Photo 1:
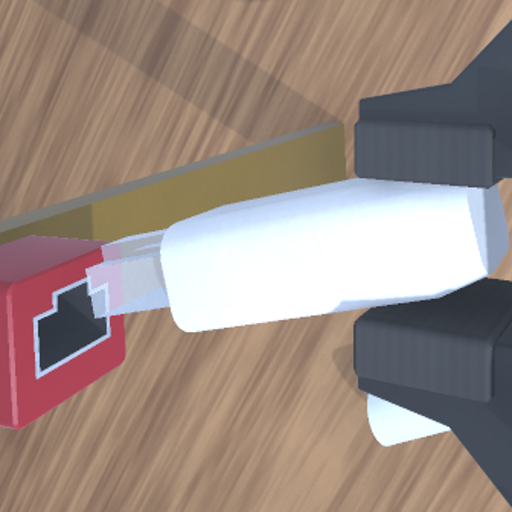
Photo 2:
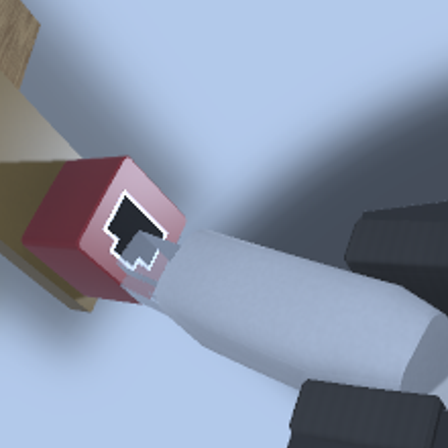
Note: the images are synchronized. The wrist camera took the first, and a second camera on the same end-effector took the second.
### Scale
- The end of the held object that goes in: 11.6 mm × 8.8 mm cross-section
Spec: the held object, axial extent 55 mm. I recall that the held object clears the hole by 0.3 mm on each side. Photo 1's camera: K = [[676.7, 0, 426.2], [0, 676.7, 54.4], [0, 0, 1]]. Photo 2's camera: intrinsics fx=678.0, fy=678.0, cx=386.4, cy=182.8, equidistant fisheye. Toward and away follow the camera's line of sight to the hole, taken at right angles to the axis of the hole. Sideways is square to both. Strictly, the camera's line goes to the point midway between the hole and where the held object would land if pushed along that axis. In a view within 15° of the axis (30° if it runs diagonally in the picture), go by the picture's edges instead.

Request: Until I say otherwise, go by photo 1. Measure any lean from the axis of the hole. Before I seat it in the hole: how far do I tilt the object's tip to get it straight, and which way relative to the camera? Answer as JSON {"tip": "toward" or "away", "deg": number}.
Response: {"tip": "toward", "deg": 5}
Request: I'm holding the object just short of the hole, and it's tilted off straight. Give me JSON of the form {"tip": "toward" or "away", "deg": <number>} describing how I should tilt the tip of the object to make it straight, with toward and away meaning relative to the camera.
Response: {"tip": "toward", "deg": 5}
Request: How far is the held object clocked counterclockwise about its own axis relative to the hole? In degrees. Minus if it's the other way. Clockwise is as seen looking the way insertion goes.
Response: -2
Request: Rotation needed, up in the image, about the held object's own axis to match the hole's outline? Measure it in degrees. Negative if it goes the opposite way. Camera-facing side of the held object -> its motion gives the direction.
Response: -2
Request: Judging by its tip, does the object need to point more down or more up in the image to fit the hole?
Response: up
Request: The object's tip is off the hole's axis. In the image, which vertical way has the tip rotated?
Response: Down
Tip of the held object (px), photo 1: (120, 279)
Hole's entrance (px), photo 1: (74, 327)
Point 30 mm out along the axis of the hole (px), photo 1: (255, 350)
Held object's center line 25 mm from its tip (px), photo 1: (270, 253)
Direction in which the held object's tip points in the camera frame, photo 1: [-0.92, 0.24, 0.30]
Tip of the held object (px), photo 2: (147, 266)
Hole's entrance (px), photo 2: (136, 231)
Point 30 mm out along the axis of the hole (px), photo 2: (271, 235)
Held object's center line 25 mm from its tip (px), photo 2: (251, 308)
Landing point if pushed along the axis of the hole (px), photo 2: (116, 263)
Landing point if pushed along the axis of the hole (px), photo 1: (76, 275)
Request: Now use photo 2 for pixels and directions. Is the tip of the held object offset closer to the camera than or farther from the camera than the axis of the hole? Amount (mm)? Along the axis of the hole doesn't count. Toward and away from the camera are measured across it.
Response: 4 mm closer
